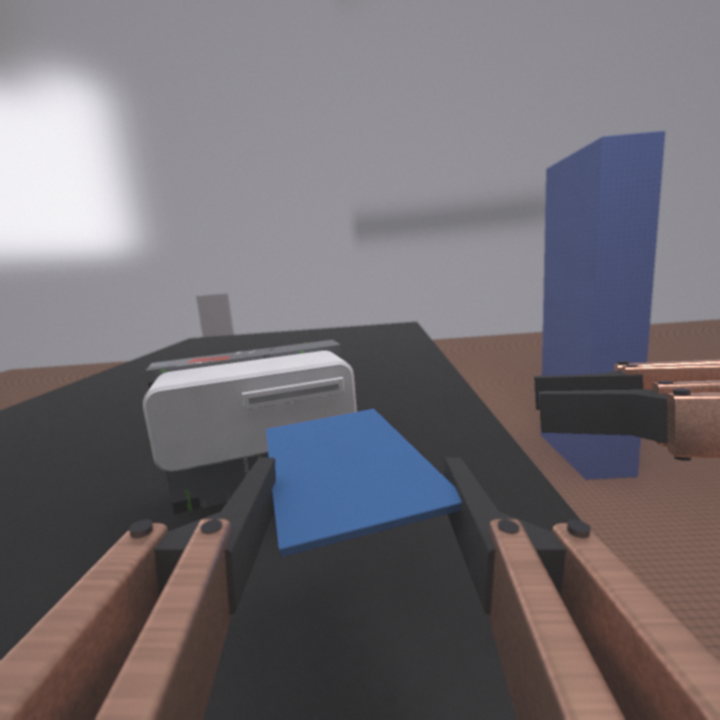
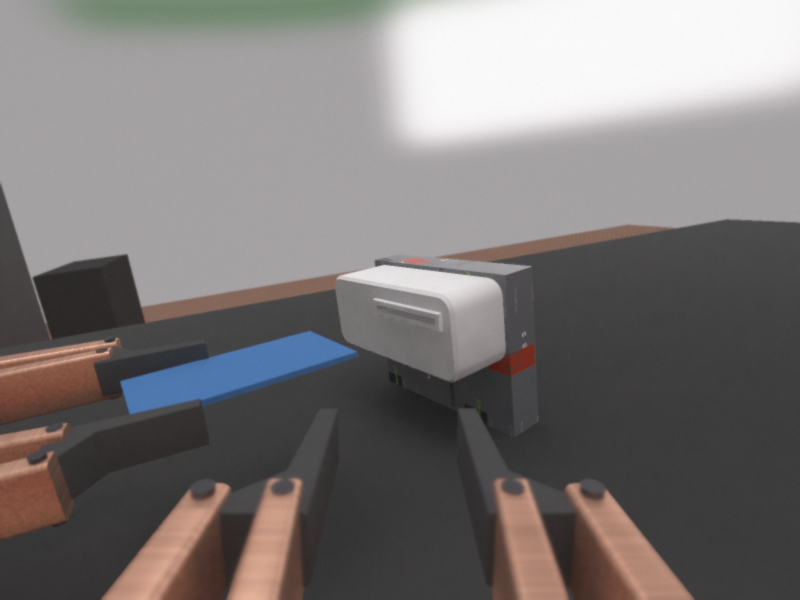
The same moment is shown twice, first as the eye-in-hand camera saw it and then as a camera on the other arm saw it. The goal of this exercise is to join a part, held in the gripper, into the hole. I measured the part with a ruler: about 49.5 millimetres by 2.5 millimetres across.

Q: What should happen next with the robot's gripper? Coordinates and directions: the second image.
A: Tilt the part's rear end 2.5° toward the bottom of the picture and 2.2° nearer to the camera, pivoting on its tip. Shift the part 2 mm toward the top of the picture and 4 mm further from the camera. Then push it straight in.

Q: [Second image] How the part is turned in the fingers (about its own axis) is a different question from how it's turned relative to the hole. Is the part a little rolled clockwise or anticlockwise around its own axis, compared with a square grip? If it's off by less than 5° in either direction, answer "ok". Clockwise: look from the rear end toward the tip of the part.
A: anticlockwise
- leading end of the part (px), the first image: (321, 421)
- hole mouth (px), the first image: (295, 393)
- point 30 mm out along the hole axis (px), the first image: (305, 409)
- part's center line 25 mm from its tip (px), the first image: (332, 440)
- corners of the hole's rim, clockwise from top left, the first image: (248, 398), (338, 383), (339, 389), (249, 404)
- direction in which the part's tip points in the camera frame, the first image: [-0.26, -0.17, 0.95]
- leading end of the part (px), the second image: (332, 342)
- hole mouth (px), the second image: (403, 314)
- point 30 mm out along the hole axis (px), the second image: (357, 329)
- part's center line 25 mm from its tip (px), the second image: (282, 357)
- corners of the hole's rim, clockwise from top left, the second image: (376, 304), (434, 318), (435, 325), (377, 310)
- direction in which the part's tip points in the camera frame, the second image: [0.82, -0.21, 0.54]
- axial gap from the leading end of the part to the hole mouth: 48 mm
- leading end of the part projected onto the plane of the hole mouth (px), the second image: (408, 316)
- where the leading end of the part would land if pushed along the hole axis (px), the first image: (303, 393)

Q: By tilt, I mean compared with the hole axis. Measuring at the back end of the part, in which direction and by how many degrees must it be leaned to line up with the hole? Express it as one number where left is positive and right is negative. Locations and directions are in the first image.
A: -3.1°

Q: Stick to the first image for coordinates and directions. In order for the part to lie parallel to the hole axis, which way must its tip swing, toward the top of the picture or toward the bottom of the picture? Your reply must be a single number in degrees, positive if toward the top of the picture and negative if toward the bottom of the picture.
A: 1.3

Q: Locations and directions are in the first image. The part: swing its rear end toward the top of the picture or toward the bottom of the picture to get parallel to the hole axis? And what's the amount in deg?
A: 1.3° down
